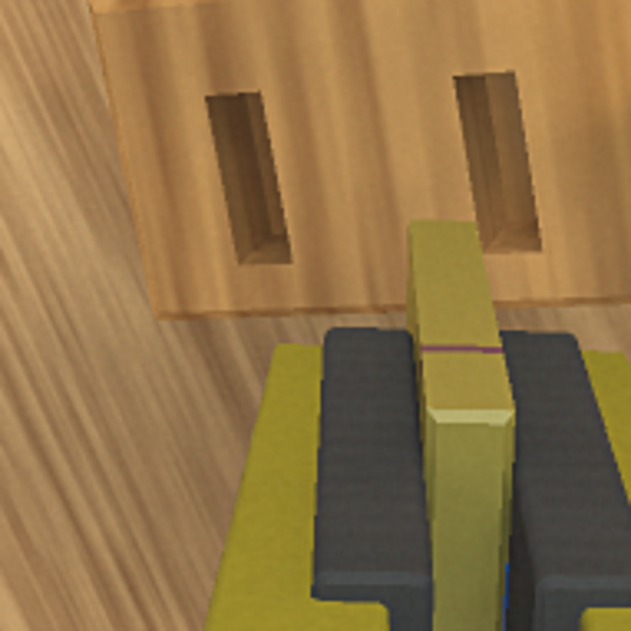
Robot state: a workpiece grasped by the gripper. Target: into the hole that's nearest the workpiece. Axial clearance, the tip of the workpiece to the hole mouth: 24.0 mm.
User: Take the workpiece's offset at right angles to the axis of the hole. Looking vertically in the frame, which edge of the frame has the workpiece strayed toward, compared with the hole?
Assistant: The bottom edge

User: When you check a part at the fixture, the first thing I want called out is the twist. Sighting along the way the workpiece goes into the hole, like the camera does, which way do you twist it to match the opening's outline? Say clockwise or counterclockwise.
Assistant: counterclockwise

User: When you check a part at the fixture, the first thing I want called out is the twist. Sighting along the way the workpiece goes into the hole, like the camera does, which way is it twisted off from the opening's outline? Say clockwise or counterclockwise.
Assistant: clockwise

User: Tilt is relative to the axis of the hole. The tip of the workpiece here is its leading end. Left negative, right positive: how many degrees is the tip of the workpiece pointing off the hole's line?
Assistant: -19.7°

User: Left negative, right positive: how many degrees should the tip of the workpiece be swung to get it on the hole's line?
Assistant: 19.7°

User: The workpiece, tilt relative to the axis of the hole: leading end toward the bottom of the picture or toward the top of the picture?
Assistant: Down

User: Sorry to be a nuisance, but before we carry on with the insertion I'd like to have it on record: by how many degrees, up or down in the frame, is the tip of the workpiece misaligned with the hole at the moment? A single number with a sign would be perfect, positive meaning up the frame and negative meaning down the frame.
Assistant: -5.3°

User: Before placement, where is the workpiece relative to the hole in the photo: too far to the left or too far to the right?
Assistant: It's too far to the right.

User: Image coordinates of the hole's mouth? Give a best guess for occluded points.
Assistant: [498, 164]

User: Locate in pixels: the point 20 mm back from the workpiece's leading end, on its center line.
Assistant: [449, 407]

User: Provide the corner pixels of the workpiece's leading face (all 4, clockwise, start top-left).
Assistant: [416, 225], [466, 226], [459, 407], [410, 406]

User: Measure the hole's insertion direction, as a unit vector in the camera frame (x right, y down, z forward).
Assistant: [0.34, -0.32, 0.89]

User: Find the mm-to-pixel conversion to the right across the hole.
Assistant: 10.9

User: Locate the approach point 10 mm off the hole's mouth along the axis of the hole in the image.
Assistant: [465, 201]

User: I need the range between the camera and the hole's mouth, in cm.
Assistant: 18.3 cm

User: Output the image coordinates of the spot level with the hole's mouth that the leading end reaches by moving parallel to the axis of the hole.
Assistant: [519, 216]
